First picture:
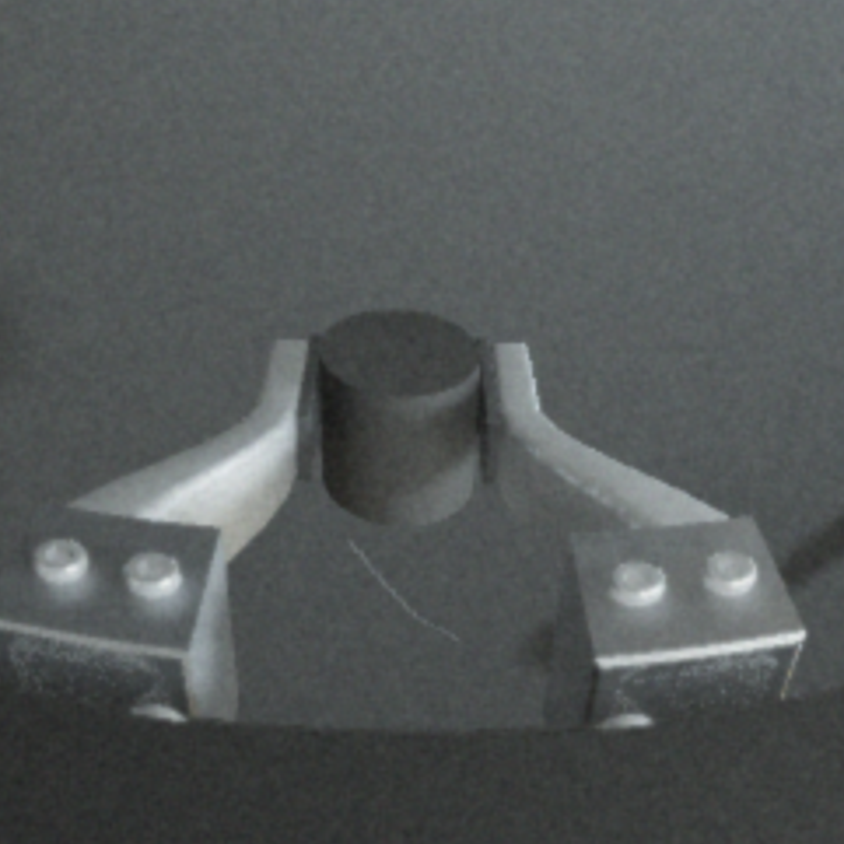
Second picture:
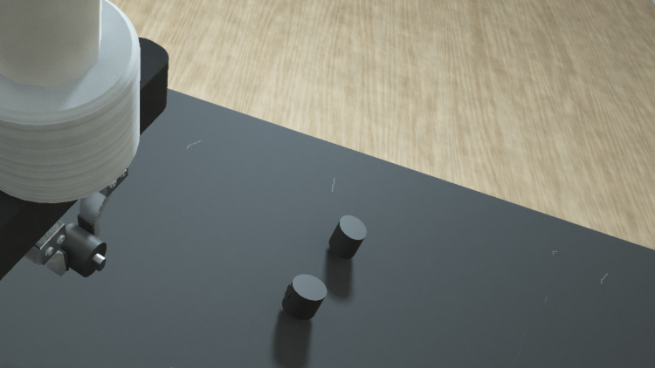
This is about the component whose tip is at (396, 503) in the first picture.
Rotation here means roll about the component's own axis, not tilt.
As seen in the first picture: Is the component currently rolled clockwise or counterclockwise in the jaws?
Counterclockwise
